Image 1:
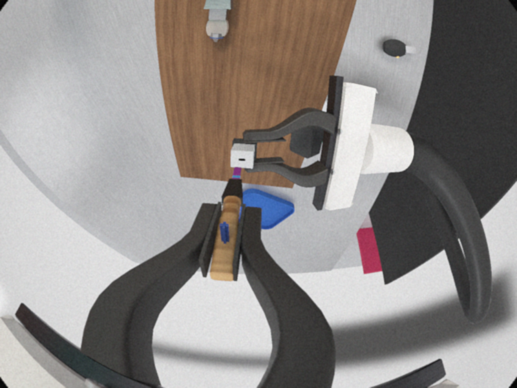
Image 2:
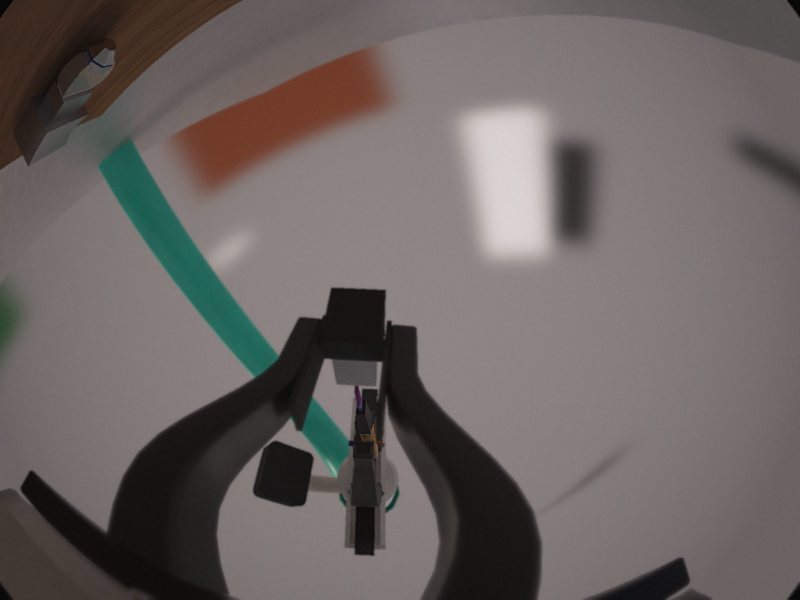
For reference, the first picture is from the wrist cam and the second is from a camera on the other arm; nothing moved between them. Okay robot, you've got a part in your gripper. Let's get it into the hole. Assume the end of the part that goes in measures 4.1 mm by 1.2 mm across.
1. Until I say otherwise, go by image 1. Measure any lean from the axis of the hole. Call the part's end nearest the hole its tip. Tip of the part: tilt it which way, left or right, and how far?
4° to the right

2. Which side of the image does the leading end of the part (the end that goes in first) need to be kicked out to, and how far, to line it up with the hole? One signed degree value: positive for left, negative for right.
-4°

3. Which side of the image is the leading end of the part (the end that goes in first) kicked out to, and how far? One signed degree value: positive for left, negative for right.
4°

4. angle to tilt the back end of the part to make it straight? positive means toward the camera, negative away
+4°

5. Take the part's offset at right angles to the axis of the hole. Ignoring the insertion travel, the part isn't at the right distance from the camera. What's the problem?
It's too close to the camera.

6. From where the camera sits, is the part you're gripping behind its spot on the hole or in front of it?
In front

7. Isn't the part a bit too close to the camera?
Yes

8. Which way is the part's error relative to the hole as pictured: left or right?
Left
